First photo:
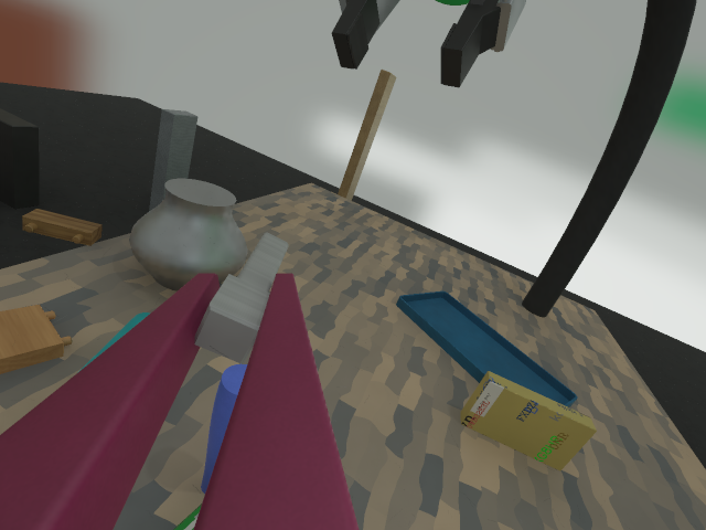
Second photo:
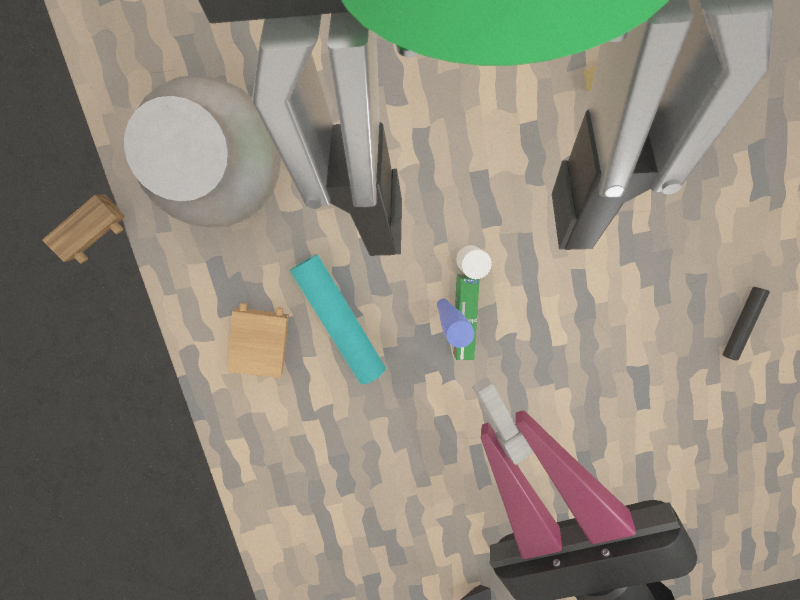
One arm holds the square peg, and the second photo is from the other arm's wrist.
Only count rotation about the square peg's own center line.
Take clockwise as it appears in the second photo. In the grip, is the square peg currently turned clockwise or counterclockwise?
counterclockwise

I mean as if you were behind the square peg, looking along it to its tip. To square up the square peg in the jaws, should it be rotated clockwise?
no
